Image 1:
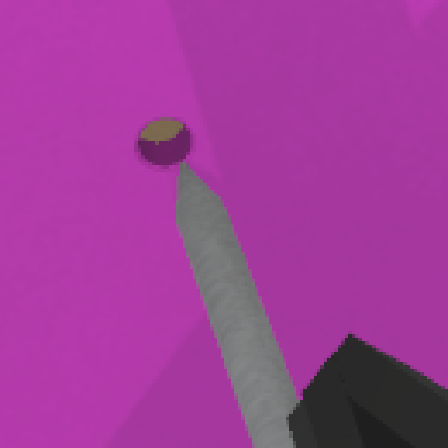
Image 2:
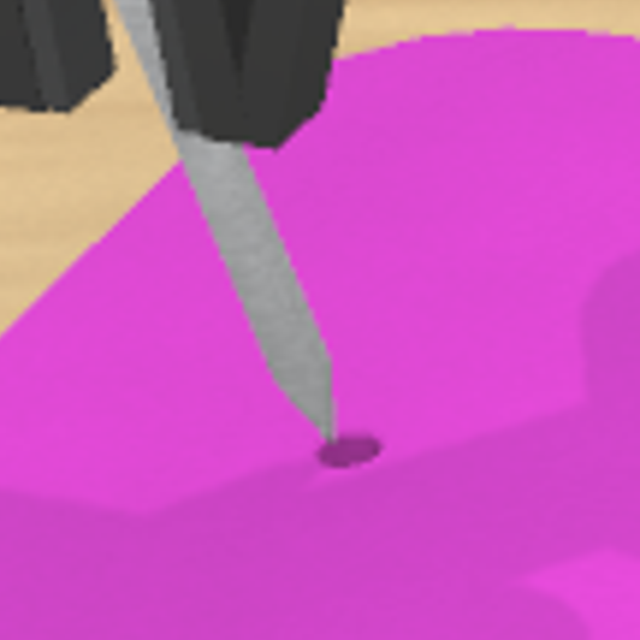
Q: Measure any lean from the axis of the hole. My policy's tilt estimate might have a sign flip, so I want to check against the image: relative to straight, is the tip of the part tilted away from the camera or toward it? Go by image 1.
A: The tip is tilted toward the camera.
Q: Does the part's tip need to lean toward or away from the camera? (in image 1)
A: It needs to lean away from the camera.
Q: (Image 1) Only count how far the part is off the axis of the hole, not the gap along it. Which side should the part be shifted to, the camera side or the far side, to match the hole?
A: The camera side, 1.0 mm.
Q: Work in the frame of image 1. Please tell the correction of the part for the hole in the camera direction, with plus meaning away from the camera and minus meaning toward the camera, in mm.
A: -1.0 mm
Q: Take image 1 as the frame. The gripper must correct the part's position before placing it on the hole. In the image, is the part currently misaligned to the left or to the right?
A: To the right
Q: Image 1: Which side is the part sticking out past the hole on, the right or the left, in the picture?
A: right
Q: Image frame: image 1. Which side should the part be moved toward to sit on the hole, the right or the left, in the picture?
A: left
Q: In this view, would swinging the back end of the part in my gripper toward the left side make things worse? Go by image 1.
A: No
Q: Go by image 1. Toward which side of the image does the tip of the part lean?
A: Left
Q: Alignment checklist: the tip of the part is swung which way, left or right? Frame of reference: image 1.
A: left
